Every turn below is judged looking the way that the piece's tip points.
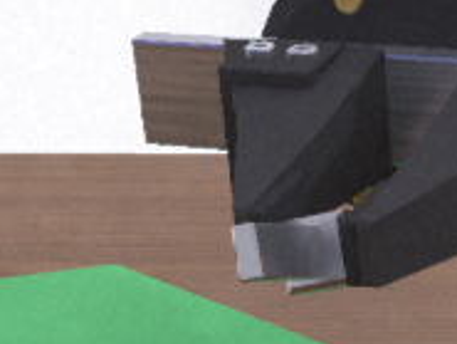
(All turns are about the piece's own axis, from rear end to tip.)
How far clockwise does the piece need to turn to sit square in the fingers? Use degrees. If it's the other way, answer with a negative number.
-16
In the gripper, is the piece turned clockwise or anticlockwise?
clockwise
